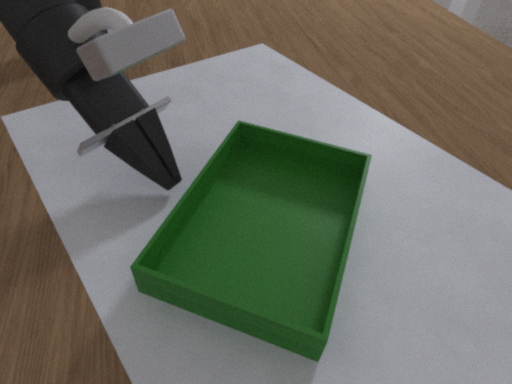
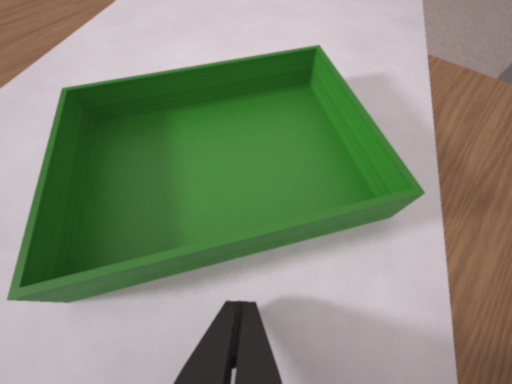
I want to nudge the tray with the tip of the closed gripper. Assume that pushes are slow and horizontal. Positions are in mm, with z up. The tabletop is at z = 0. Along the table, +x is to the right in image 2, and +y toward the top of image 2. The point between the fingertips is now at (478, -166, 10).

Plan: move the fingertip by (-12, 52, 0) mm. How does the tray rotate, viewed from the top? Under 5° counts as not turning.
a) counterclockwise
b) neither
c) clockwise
b
